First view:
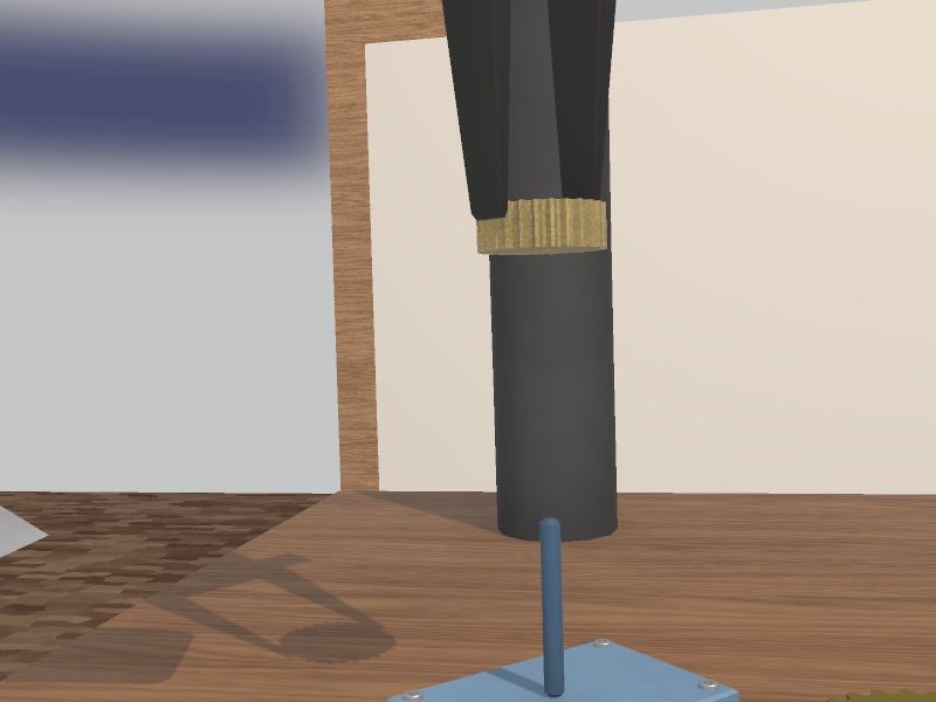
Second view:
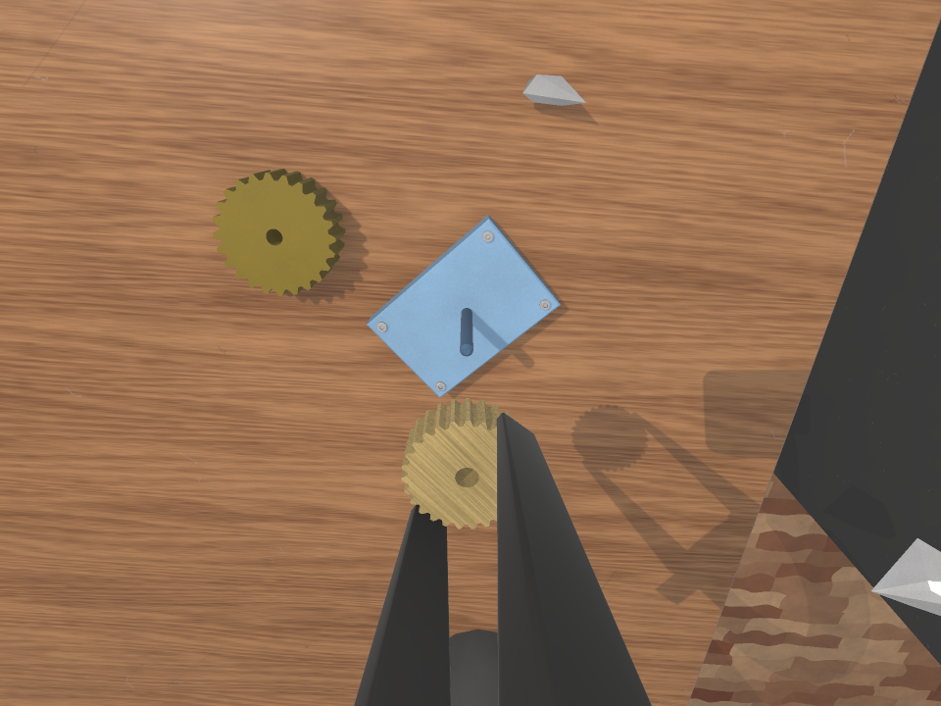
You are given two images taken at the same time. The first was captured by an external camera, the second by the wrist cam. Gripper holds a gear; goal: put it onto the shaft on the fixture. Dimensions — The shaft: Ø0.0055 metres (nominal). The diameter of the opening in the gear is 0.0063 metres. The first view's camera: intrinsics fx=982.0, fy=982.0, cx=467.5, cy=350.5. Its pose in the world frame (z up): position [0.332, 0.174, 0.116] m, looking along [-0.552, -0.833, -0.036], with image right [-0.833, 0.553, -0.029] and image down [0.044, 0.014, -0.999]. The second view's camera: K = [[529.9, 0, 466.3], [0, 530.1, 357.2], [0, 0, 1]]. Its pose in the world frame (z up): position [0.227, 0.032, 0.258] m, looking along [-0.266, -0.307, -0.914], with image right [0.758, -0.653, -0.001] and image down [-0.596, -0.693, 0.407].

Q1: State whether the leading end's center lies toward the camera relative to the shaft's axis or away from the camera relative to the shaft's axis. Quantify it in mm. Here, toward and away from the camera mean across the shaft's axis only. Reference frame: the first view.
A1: 0.2 mm toward
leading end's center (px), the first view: (541, 250)
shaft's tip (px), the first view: (549, 518)
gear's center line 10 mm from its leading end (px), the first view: (540, 212)
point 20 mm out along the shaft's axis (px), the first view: (547, 444)
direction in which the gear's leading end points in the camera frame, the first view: [0.03, 1.00, 0.04]
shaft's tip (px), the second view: (466, 351)
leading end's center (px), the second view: (467, 451)
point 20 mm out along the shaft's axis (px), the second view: (466, 372)
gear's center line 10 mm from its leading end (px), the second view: (467, 473)
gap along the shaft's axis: 71.5 mm
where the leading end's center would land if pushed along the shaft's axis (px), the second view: (467, 351)
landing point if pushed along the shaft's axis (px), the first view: (548, 518)
